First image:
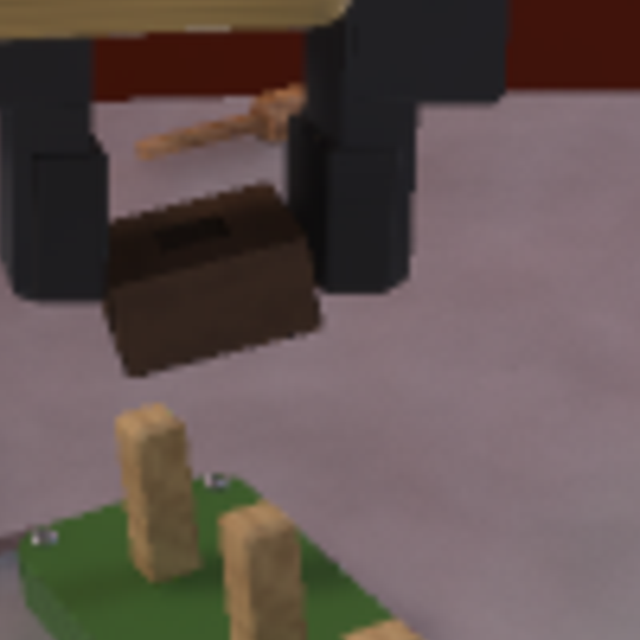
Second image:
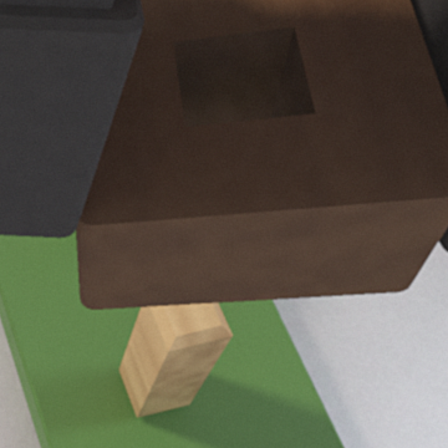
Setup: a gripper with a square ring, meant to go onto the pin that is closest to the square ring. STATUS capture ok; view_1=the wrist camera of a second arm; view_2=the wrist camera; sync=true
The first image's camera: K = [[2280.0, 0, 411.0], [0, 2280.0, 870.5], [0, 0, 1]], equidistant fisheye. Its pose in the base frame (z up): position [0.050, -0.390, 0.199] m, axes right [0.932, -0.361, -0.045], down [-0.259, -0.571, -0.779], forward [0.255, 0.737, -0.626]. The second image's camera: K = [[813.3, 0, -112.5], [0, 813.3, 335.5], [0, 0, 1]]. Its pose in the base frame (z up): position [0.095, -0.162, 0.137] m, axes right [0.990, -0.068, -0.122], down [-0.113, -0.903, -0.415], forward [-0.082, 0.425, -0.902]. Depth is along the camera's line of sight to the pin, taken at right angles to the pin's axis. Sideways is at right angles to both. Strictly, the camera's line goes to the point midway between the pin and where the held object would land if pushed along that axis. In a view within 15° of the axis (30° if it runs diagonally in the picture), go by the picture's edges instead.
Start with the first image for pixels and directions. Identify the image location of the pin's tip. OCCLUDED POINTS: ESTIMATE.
[257, 514]
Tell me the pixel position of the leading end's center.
[210, 321]
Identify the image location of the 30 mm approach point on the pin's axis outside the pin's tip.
[239, 323]
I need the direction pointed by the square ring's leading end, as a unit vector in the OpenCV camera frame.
[0.16, 0.79, 0.59]
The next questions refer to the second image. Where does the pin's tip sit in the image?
[190, 310]
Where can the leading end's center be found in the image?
[219, 180]
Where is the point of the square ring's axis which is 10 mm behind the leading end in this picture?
[235, 102]
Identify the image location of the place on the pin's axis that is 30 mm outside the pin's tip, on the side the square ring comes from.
[257, 171]
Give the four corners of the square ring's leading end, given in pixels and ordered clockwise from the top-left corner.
[67, 91], [348, 58], [414, 293], [80, 312]
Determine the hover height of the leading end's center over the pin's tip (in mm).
32.2
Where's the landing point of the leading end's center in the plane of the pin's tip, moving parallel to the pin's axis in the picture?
[158, 327]
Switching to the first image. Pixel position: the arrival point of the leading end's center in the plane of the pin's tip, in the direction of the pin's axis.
[231, 527]
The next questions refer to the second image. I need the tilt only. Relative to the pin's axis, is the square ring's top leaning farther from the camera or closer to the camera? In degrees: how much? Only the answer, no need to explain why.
1° farther
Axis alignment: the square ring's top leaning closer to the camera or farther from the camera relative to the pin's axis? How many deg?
1° farther
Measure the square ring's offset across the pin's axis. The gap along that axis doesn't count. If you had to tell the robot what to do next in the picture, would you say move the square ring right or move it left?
I'd say move it right.
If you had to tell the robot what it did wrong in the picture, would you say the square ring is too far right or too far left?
I'd say it's too far left.
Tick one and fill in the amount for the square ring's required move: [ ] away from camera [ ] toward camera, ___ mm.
Away from camera, 4.0 mm
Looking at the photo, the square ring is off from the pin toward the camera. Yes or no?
Yes
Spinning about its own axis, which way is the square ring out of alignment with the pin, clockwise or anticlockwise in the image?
It's out clockwise.
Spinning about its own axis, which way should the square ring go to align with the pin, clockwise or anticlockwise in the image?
It should go anticlockwise.
